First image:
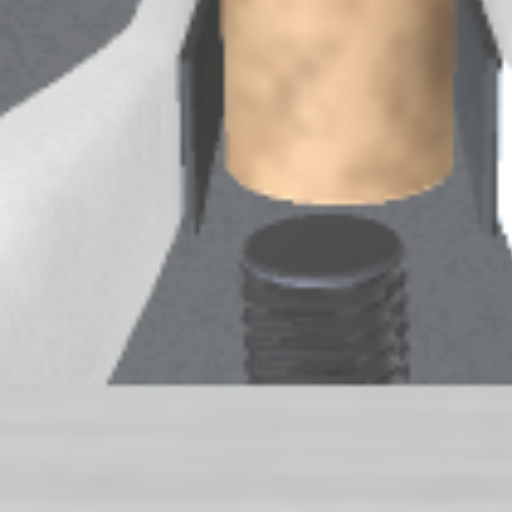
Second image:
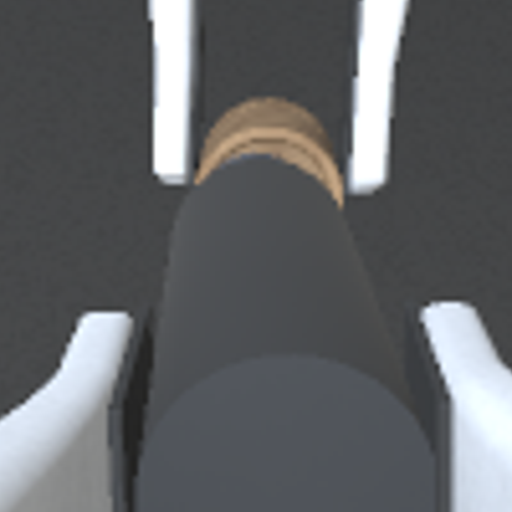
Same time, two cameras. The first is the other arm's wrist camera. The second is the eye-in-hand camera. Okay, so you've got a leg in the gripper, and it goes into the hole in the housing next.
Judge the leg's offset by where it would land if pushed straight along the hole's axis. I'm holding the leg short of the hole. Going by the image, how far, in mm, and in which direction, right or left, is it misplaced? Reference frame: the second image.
1.6 mm, left
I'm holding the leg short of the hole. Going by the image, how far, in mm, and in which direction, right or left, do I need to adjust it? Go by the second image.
1.6 mm, right
